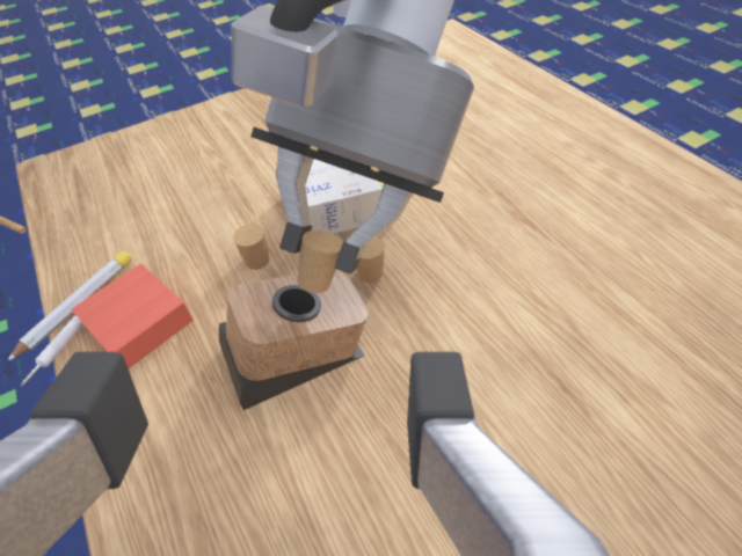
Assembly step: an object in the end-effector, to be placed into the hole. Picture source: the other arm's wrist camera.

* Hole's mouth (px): x=297, y=301
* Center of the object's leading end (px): x=313, y=283
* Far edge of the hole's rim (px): x=299, y=288
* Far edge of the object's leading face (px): x=315, y=274
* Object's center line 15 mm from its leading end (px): x=318, y=262
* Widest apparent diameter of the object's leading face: 33 px
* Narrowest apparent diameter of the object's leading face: 19 px
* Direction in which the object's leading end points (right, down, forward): [-0.25, 0.80, 0.54]
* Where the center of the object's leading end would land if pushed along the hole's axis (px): x=308, y=306
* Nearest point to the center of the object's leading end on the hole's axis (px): x=301, y=278
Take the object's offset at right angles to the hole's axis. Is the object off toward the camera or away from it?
toward
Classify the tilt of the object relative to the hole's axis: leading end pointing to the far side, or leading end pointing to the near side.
Near side
